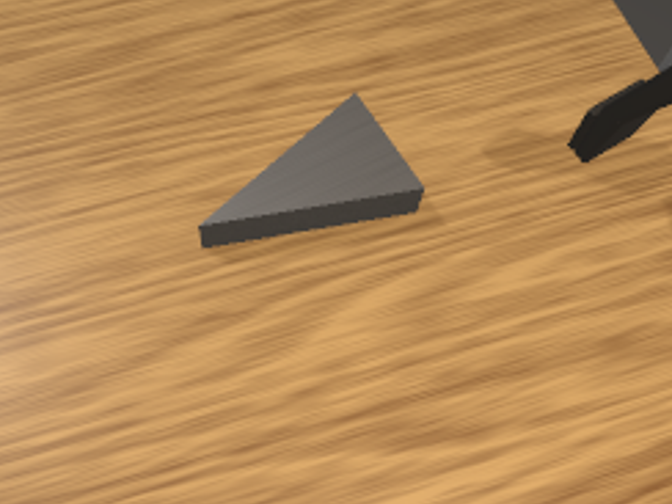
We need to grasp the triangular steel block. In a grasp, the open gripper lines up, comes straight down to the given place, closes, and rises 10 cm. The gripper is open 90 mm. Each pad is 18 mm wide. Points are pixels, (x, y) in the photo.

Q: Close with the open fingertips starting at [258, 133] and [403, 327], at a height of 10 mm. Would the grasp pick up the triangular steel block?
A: Yes
